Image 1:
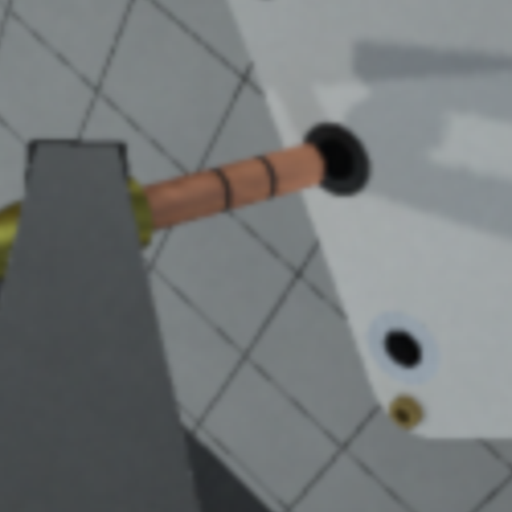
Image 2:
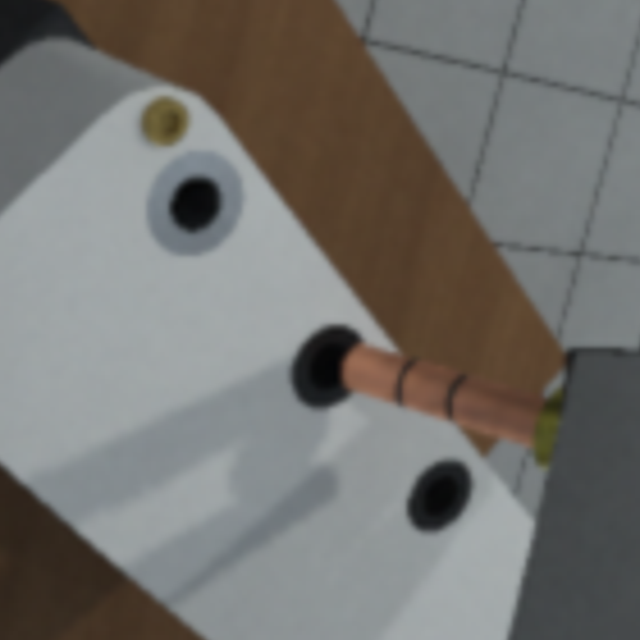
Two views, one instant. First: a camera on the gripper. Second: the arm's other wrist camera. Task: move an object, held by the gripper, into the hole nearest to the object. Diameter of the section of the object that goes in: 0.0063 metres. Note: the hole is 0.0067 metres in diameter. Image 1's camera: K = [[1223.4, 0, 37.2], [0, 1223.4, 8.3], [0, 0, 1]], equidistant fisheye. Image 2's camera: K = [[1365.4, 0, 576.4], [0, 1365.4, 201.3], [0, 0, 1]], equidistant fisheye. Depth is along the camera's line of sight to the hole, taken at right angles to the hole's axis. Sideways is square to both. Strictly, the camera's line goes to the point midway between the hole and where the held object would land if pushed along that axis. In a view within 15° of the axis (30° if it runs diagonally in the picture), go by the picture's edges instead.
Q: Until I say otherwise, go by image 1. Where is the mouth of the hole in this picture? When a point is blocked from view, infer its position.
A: [335, 159]
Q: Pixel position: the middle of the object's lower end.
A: [314, 163]
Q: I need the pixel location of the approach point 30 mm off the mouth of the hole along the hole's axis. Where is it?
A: [208, 250]
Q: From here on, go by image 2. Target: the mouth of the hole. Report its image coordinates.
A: [329, 366]
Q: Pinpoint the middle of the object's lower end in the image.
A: [352, 365]
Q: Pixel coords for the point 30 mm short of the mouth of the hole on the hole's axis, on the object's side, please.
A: [470, 457]
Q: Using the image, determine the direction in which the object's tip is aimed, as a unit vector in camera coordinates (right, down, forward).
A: [-0.88, -0.19, 0.44]
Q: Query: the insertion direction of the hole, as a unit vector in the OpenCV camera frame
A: [-0.67, -0.26, 0.70]
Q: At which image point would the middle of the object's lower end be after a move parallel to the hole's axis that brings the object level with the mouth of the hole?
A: [343, 359]
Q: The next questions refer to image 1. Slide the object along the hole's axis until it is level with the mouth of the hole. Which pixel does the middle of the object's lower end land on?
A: [323, 157]
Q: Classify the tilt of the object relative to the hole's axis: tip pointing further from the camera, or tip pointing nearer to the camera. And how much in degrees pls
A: 12° nearer
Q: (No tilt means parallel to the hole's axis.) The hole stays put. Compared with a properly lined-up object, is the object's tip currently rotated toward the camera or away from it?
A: The tip is rotated 12° toward the camera.
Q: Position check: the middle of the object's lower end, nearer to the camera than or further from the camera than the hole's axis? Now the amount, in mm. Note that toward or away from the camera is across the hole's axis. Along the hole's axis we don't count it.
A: 1.7 mm further
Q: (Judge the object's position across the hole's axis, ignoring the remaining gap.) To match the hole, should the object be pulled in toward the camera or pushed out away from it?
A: Pulled in
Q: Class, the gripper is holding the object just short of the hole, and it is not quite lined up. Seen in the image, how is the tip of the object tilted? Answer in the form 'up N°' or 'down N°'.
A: down 16°
